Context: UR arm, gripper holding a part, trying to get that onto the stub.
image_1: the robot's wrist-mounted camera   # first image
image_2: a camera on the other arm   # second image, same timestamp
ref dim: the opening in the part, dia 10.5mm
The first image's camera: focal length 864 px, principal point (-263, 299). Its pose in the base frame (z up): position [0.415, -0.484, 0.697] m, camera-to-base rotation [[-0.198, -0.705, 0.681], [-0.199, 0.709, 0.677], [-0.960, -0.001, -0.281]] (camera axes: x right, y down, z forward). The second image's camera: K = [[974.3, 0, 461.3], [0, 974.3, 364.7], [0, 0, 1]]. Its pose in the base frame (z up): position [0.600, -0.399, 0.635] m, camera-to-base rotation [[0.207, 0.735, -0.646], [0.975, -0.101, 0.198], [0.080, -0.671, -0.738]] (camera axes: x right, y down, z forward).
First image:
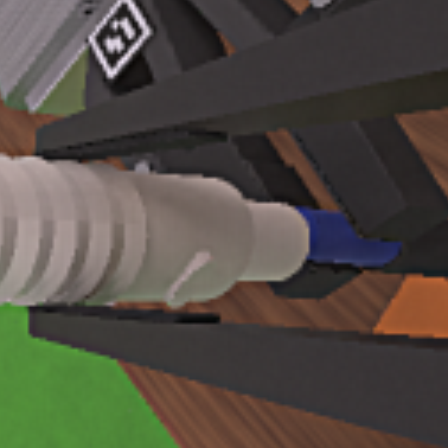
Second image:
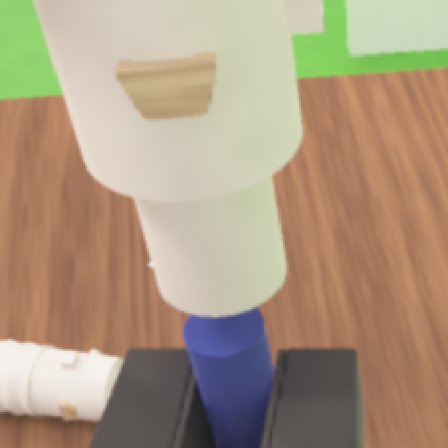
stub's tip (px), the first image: (293, 232)
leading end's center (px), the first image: (273, 242)
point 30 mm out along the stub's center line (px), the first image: (171, 220)
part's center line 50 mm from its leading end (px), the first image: (57, 233)
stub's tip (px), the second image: (224, 326)
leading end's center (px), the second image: (223, 275)
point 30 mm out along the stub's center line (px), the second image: (168, 111)
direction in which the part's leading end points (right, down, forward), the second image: [-0.01, 0.70, 0.72]
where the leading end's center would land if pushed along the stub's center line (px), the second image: (232, 312)
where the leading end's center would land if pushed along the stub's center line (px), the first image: (296, 244)
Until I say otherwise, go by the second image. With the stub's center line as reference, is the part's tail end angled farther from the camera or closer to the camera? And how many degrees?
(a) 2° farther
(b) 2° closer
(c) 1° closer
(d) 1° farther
a
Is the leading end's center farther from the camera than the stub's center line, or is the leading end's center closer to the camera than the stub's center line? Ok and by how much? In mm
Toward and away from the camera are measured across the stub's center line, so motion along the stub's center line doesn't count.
farther, 2.1 mm
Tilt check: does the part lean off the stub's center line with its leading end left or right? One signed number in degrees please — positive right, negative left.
-1
